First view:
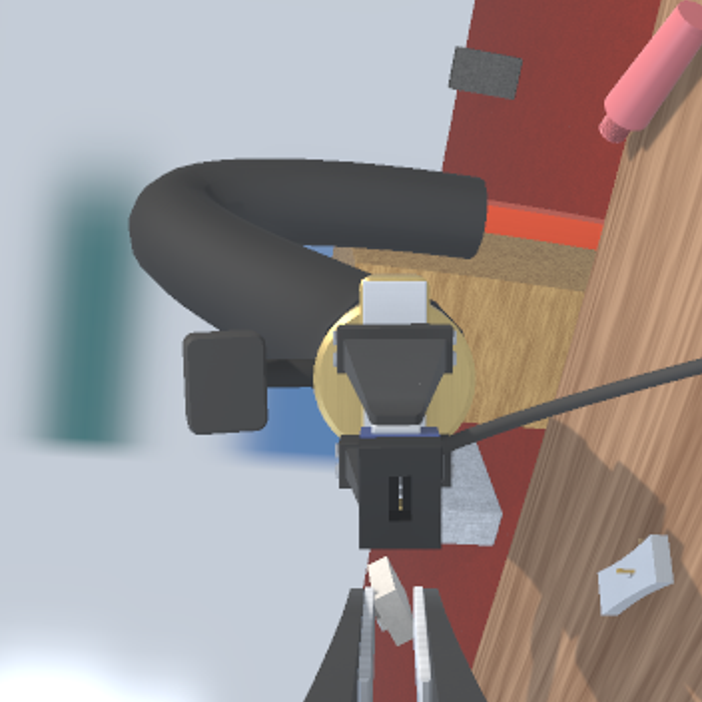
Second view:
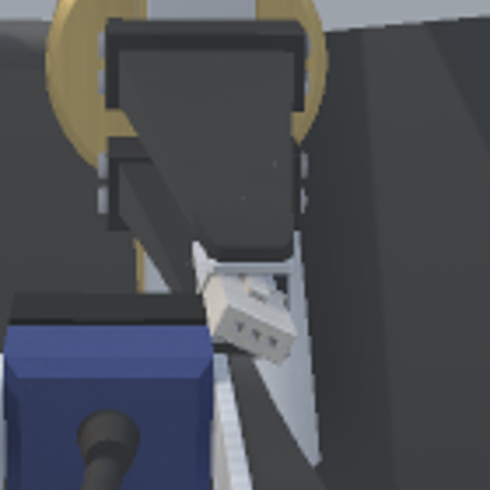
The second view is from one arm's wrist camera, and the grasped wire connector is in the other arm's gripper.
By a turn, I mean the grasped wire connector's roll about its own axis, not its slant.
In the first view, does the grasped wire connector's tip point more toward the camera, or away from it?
away

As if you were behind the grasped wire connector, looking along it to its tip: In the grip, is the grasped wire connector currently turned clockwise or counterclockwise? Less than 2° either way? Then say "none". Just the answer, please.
counterclockwise

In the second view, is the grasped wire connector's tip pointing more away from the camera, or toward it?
toward
